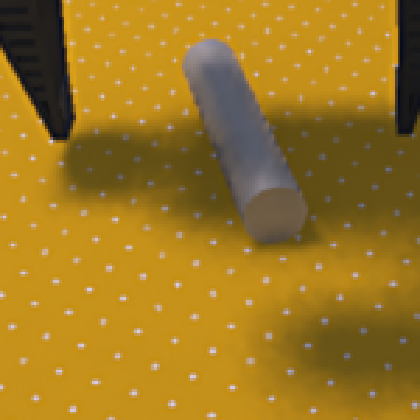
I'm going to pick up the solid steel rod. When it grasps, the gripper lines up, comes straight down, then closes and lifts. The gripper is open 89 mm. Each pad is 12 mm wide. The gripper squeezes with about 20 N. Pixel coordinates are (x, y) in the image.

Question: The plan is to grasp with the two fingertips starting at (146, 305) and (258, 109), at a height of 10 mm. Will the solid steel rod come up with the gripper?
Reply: No.
